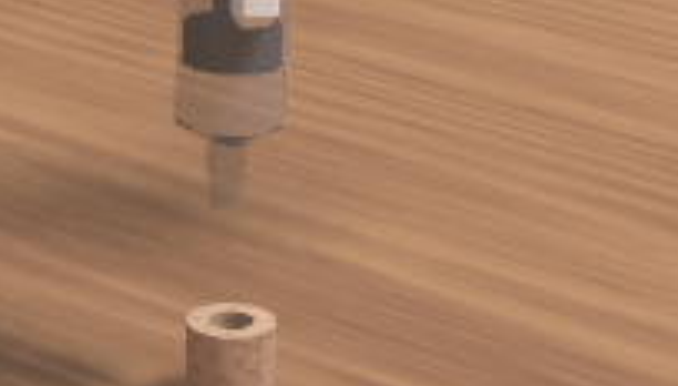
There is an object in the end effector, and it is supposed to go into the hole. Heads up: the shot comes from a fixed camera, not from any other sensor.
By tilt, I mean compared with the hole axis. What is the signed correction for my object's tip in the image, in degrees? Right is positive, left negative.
2°

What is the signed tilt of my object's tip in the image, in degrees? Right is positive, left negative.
-2°

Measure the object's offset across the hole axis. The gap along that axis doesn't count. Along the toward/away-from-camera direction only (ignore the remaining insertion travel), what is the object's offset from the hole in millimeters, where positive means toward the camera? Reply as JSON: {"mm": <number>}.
{"mm": 3}

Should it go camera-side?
No.

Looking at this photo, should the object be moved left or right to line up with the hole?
It should be moved right.
